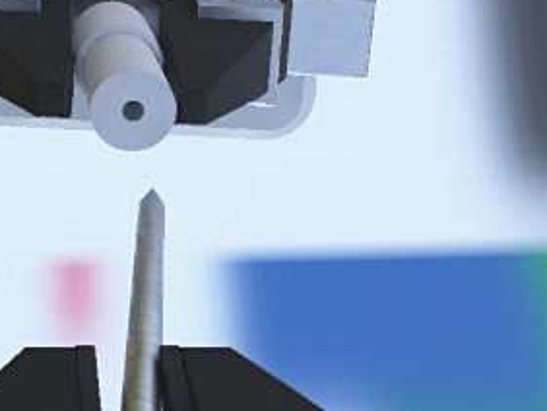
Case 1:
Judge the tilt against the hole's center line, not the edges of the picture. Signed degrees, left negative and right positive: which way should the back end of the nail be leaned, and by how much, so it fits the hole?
+8.7°

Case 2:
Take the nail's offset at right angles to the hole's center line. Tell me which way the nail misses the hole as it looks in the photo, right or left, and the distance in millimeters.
Left, 0.6 millimeters

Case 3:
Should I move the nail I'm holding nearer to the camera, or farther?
I should move it nearer.

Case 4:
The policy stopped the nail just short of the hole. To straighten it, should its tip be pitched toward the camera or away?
Its tip should be pitched toward the camera.

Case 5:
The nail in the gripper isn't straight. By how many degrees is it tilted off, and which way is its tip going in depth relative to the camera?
4.7°, tip away from the camera

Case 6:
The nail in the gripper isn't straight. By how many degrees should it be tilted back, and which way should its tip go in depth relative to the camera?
4.7°, tip toward the camera
